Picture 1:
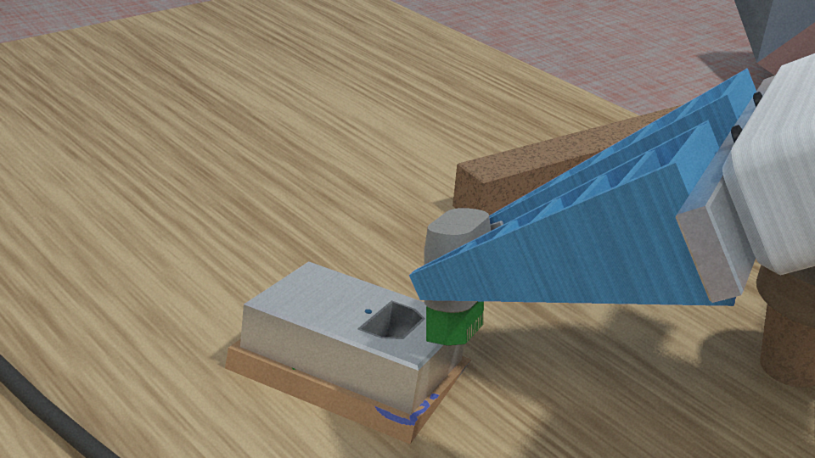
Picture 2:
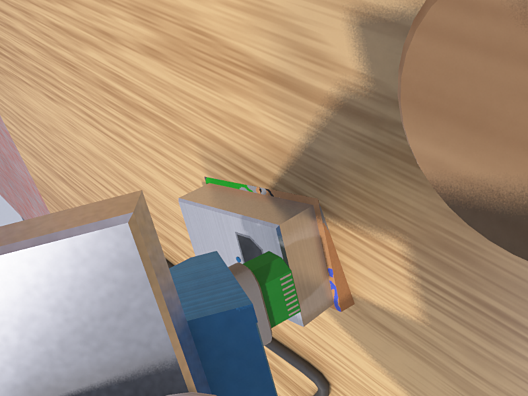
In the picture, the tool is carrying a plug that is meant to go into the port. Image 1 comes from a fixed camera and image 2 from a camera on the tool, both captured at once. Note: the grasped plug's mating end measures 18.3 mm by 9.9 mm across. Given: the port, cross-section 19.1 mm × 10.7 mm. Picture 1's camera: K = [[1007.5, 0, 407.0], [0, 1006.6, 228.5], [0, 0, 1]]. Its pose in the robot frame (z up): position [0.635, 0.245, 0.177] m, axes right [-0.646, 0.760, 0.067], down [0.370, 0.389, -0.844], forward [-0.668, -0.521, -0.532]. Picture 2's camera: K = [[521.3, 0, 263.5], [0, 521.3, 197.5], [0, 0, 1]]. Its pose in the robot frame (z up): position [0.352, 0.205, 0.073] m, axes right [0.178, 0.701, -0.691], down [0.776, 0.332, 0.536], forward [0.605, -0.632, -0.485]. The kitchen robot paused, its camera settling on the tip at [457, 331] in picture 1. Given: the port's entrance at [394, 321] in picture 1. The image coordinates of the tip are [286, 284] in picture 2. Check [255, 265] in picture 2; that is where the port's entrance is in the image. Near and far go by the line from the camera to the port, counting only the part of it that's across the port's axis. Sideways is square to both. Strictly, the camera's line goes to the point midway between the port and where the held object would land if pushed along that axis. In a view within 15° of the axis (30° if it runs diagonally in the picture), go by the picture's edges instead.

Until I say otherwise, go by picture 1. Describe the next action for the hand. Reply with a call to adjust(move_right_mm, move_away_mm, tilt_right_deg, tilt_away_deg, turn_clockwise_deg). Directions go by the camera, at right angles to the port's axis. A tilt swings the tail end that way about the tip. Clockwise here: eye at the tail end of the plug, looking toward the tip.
adjust(-17.0, 5.7, 8, -4, 1)
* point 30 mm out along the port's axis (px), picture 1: [409, 221]
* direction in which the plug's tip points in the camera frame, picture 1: [0.00, 0.94, 0.34]
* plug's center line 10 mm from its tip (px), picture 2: [255, 301]
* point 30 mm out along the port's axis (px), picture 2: [172, 317]
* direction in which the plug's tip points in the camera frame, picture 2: [0.83, -0.36, 0.42]
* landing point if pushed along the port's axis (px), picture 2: [295, 278]
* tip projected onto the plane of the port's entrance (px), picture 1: [455, 342]
